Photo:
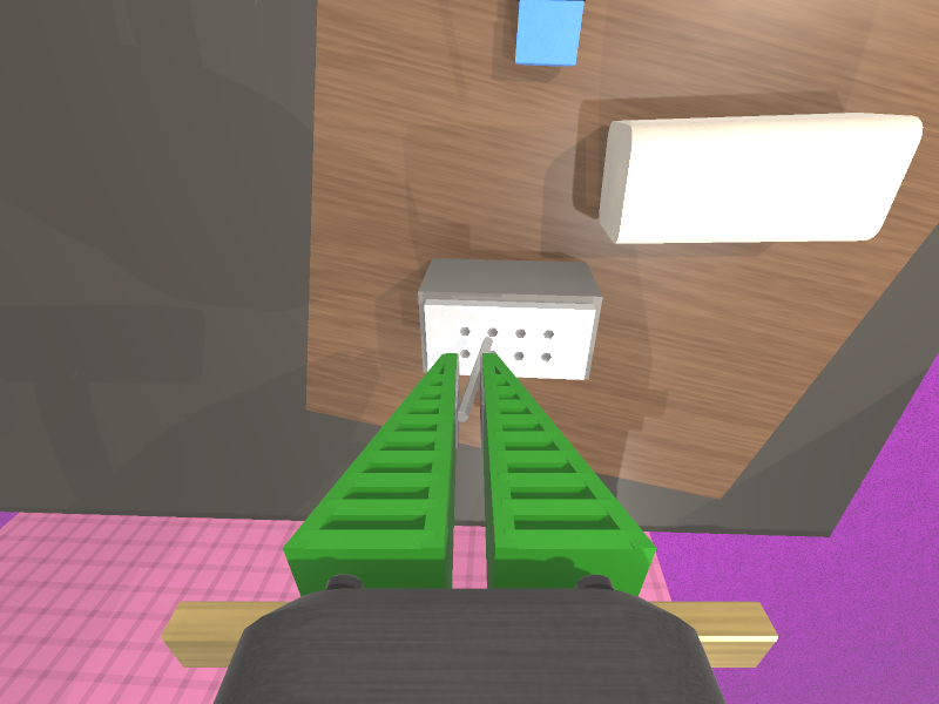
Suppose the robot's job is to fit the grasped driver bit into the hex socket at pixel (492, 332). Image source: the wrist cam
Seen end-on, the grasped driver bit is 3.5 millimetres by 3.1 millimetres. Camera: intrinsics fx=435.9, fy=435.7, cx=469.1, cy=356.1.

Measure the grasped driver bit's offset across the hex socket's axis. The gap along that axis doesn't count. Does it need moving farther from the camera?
Yes.

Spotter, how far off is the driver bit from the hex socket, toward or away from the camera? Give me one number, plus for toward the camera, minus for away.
+3.6 mm

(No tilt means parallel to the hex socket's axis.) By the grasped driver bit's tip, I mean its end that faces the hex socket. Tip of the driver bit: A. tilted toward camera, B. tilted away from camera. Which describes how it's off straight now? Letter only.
B

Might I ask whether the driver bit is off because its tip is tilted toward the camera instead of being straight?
No

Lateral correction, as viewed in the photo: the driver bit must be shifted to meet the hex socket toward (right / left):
Right

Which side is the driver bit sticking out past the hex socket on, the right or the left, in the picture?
left

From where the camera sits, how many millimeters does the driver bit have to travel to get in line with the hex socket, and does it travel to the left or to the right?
1.4 mm, to the right

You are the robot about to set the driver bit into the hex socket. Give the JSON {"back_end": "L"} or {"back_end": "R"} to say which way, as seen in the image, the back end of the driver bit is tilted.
{"back_end": "L"}

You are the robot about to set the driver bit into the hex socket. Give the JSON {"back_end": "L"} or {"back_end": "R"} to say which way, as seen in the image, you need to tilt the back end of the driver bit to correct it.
{"back_end": "R"}

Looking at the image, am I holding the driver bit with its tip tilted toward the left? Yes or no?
No
